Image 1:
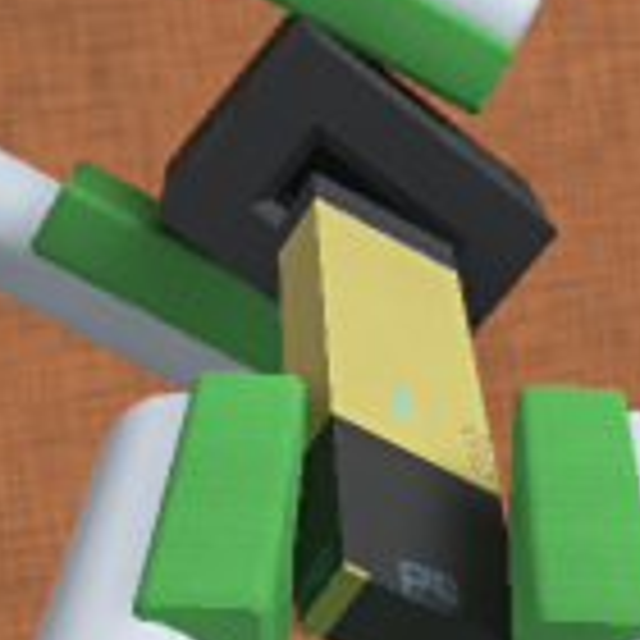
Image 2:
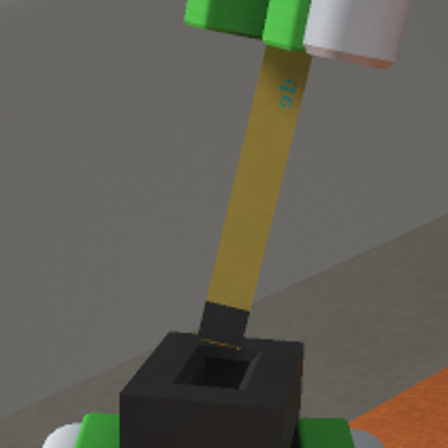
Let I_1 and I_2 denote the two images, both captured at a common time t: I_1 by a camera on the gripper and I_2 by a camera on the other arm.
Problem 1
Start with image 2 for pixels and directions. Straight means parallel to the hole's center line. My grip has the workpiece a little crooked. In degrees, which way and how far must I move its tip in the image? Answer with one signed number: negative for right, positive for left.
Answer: -11°
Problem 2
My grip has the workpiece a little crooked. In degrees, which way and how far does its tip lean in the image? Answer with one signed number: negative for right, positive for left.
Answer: 11°
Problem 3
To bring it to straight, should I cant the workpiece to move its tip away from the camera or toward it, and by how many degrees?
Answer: Tip away from the camera, 6°
